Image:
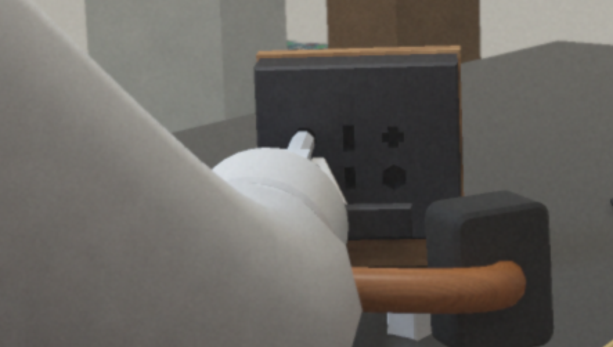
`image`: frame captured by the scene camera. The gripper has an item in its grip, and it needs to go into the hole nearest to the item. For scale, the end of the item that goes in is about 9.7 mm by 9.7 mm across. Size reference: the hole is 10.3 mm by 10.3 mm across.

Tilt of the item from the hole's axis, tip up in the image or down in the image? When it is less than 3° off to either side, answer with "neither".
neither
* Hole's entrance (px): (304, 139)
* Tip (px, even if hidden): (303, 142)
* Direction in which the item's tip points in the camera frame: [0.07, -0.14, 0.99]
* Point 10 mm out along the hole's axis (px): (302, 144)

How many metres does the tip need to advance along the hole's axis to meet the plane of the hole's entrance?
Can't tell exactly when looking along the axis: probably 0.000 to 0.026 m. A side view would help.
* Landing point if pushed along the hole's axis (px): (304, 139)
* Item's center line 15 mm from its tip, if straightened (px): (300, 149)
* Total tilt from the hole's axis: 0°
